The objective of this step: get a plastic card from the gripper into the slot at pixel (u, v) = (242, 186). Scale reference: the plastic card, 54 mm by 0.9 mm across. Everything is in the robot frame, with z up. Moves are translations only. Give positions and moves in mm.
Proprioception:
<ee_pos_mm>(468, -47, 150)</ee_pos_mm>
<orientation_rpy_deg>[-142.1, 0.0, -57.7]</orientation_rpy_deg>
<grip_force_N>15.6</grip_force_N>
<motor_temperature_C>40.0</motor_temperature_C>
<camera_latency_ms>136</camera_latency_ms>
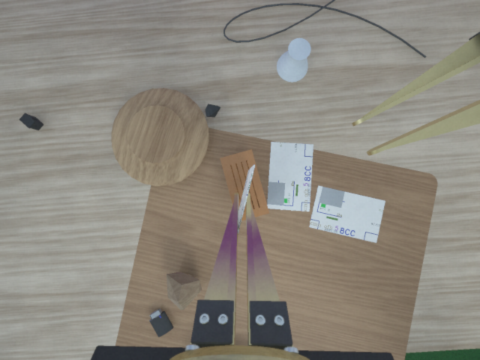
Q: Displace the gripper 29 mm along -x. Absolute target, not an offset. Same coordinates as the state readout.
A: (439, -47, 150)
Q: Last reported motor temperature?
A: 40.0 C
